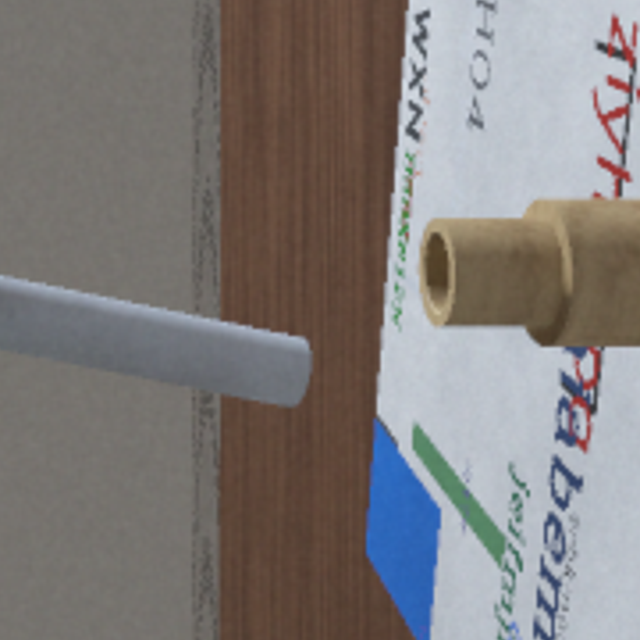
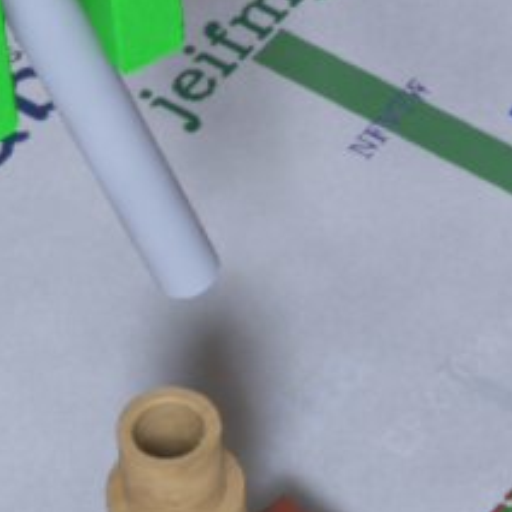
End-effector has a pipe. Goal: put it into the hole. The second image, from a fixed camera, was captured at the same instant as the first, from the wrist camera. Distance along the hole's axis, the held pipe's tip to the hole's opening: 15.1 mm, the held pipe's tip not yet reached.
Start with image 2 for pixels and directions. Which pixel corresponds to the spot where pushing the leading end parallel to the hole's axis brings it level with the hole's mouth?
x=195, y=355

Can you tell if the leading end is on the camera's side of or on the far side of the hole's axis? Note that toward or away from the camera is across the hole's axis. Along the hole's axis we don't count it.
far side

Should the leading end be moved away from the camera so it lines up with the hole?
no

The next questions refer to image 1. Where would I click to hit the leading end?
x=295, y=372

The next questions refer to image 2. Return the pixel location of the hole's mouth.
x=168, y=428

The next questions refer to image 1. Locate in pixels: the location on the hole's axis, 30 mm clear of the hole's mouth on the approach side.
x=152, y=272

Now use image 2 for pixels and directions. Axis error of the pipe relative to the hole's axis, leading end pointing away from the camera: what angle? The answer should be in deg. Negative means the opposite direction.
7

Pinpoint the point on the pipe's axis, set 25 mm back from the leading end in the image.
x=118, y=146

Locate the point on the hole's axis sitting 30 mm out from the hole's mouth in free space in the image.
x=148, y=253

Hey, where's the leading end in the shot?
x=186, y=269

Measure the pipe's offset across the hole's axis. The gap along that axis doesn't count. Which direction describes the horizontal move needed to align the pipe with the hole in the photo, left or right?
Left

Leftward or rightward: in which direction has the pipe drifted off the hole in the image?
Rightward

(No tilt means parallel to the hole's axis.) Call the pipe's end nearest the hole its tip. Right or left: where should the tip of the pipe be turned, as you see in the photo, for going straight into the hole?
left

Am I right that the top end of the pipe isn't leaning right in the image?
Yes

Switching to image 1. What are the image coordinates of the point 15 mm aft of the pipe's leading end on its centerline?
x=160, y=345

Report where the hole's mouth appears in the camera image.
x=436, y=272

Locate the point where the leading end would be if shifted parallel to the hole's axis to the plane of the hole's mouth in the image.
x=439, y=372
